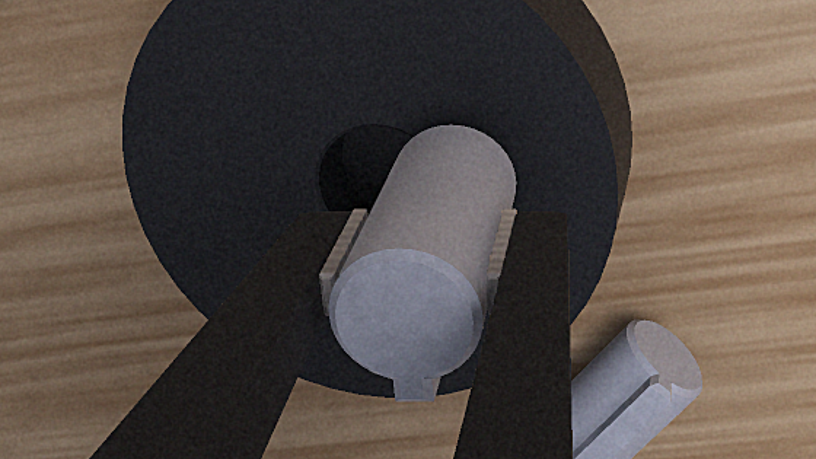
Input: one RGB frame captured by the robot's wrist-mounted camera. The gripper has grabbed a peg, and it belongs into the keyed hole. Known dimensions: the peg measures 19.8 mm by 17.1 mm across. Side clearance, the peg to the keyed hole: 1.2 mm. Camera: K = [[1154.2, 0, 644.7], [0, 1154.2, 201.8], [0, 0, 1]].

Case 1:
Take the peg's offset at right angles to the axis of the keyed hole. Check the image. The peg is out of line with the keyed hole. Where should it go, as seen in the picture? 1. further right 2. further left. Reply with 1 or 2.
2
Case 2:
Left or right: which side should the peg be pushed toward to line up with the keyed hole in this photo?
left
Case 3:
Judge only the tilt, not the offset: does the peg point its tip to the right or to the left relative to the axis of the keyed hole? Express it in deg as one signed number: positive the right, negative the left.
-4.7
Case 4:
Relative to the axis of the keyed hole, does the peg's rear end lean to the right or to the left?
right
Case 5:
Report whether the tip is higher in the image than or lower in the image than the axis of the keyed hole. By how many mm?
6 mm higher
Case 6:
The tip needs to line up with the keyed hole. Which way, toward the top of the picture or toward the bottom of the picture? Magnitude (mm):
6 mm down
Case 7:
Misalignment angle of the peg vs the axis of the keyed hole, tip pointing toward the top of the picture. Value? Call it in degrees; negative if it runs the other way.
1.6
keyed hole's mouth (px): [381, 188]
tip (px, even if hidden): [456, 179]
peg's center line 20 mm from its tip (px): [432, 244]
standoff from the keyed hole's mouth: 9 mm
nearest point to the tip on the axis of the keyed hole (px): [363, 211]
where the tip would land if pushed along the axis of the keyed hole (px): [469, 156]
